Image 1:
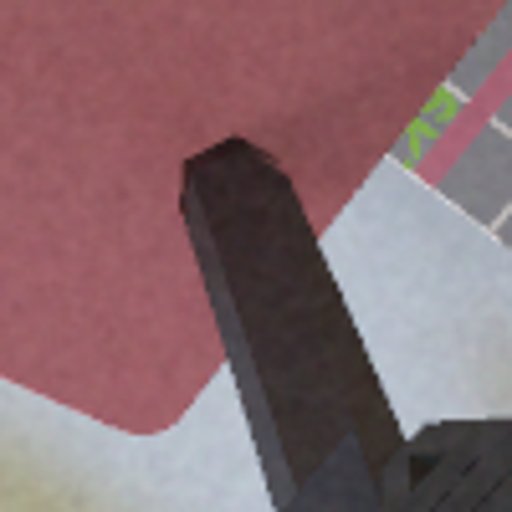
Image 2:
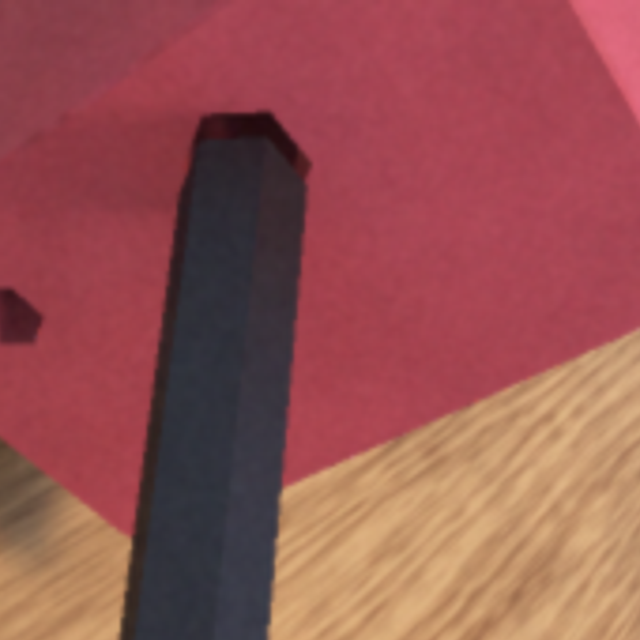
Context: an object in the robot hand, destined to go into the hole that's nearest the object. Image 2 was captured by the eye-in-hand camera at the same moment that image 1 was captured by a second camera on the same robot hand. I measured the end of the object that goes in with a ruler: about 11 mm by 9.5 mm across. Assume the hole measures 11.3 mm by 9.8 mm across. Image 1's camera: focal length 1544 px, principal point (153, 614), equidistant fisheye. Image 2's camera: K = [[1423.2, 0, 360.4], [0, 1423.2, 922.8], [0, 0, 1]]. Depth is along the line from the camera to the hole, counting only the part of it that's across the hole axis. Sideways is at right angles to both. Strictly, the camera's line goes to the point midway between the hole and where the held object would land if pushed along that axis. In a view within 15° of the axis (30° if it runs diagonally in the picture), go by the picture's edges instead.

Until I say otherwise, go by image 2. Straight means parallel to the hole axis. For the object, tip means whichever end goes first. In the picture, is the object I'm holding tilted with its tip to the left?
Yes
